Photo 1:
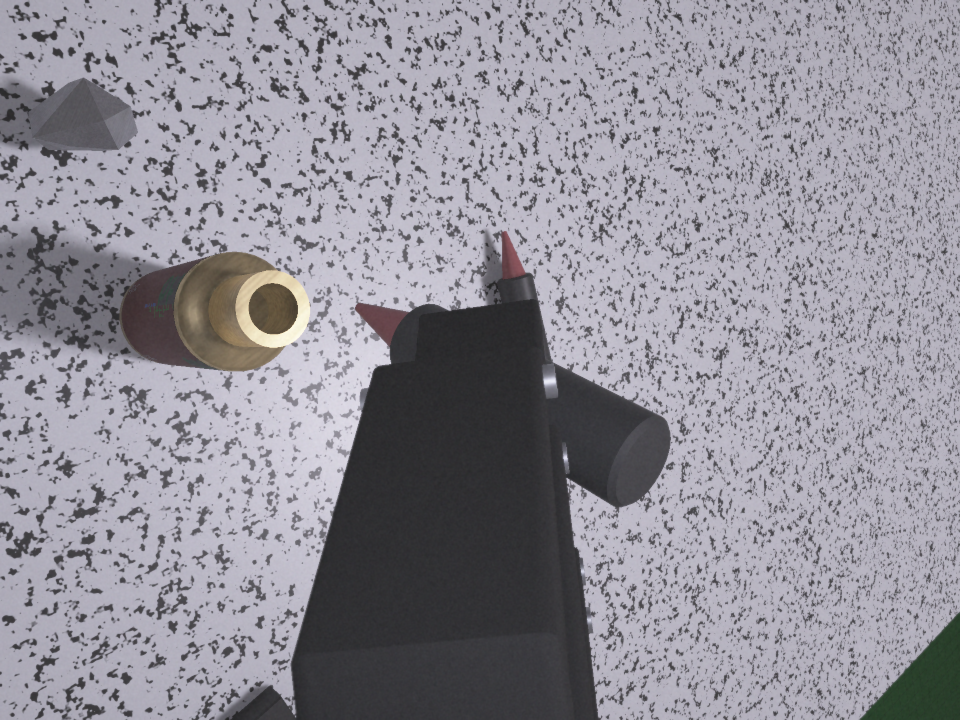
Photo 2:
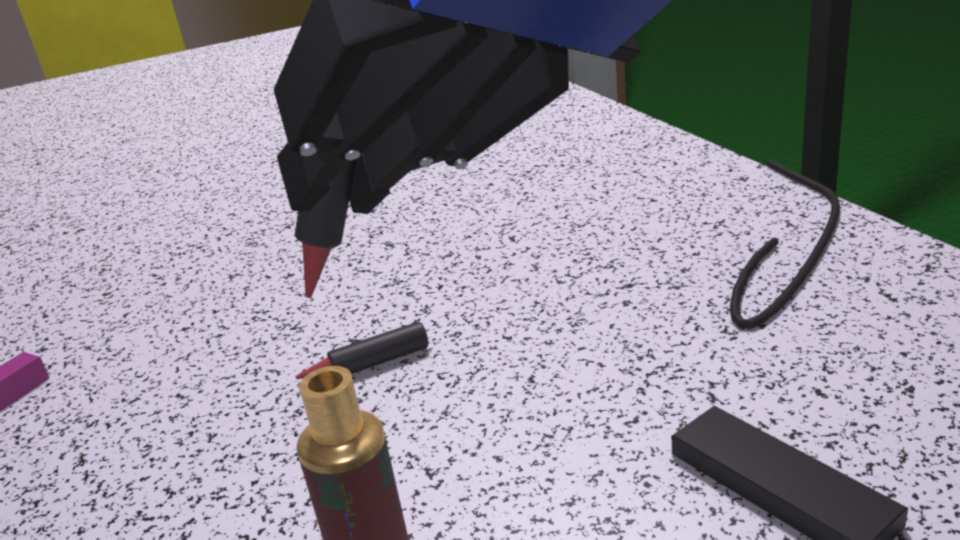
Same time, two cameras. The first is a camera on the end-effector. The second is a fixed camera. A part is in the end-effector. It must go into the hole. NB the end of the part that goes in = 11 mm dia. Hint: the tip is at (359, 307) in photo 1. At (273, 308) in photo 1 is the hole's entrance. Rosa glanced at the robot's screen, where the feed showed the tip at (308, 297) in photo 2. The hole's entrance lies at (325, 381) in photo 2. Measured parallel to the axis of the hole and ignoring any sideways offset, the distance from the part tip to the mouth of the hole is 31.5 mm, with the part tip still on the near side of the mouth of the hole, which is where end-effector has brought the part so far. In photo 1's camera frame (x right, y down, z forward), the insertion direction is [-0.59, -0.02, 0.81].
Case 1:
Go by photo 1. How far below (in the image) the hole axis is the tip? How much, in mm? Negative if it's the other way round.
1.1
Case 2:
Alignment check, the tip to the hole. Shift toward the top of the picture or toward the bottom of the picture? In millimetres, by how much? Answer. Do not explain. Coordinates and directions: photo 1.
up, 1.1 mm
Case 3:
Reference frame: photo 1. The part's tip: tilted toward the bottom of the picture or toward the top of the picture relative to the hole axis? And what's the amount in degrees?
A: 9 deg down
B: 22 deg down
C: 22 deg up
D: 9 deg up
C
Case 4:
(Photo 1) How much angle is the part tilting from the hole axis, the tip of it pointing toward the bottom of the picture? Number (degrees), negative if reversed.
-22
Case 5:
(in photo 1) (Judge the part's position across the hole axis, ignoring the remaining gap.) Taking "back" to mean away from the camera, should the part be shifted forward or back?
forward
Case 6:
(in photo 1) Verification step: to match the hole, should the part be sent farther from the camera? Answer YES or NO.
NO
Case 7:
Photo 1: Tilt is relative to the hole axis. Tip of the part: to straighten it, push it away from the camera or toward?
Away
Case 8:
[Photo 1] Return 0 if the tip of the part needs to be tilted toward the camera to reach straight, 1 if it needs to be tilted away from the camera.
1
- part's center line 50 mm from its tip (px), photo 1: (520, 396)
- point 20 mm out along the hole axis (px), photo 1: (306, 306)
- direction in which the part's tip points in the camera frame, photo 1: [-0.69, -0.37, 0.62]
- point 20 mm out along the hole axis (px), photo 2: (313, 335)
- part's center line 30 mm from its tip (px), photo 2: (322, 215)
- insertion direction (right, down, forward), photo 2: [0.12, 0.87, 0.47]
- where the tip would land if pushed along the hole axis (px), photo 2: (327, 369)
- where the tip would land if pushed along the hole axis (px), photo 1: (302, 311)
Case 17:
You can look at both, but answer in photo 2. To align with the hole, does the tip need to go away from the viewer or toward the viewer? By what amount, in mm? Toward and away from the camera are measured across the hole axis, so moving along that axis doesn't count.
toward, 7.4 mm
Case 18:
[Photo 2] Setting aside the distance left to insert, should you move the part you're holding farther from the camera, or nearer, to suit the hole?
Nearer
